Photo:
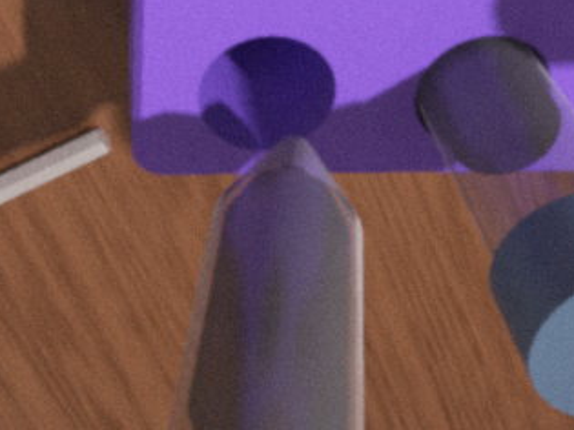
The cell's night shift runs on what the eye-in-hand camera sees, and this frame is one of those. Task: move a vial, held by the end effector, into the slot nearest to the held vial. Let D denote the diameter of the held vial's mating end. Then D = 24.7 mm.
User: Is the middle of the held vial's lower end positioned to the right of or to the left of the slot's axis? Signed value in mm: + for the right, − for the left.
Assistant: 2.4

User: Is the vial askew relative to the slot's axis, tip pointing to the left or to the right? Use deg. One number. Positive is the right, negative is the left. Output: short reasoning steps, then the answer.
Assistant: Tip at x=294, y=149
50 mm back along its center line: x=271, y=371
If it were straight, that would be at x=359, y=391
The difference has a component of 79.5 px to the left
At about 7.26 px/mm, that's 79.5 / 7.26 = 11.0 mm
Its tail end leans asin(11.0 / 50) = 13° that way, so its tip points to the right
Answer: 13

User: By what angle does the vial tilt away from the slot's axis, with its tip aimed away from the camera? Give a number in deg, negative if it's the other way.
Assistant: 7

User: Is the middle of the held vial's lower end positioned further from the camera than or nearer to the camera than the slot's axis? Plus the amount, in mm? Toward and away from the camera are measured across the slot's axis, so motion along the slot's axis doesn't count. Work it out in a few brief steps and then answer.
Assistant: Tip at x=294, y=149, slot at x=267, y=94
Gap along the axis ≈ 8.9 mm
Pushed straight in, it lands at x=286, y=119
Its miss has a component of 28.3 px further from the camera
Scale that way ≈ 4.16 px/mm
Offset = 28.3 / 4.16 = 6.8 mm
Answer: 6.8 mm further

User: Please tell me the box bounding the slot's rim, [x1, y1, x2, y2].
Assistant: [197, 36, 336, 150]

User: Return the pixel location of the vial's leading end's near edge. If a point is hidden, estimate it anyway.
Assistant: x=291, y=135

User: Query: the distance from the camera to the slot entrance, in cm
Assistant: 18.5 cm

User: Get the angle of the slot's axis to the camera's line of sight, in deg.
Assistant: 38

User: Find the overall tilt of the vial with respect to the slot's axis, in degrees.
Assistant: 14
